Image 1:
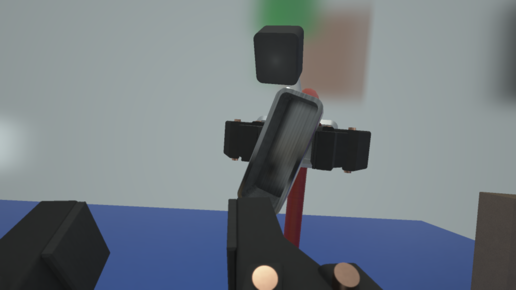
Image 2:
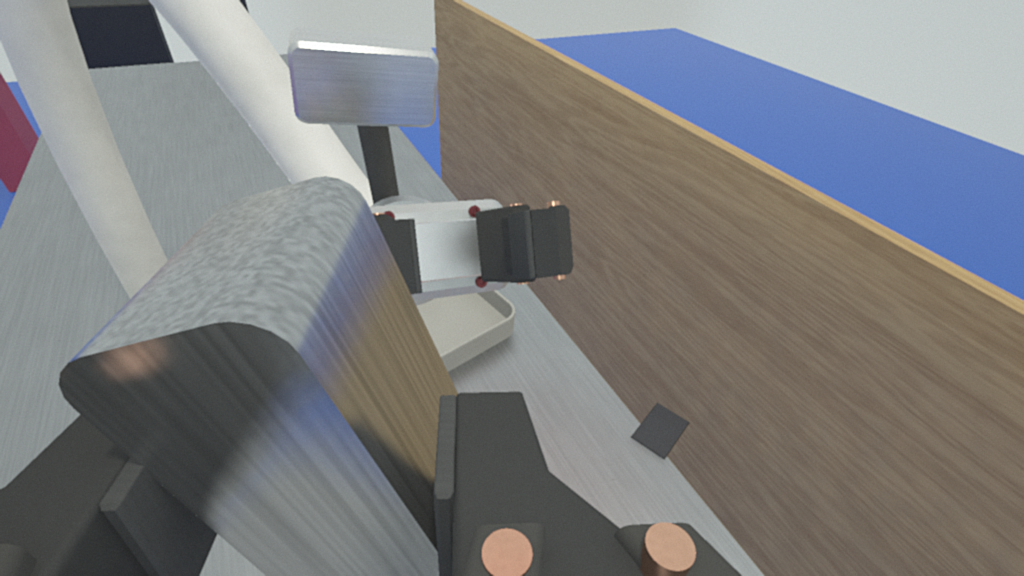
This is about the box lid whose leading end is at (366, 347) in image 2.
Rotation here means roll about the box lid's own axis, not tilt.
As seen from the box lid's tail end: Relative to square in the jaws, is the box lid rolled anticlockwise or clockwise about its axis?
anticlockwise
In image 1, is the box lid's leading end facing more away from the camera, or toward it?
toward
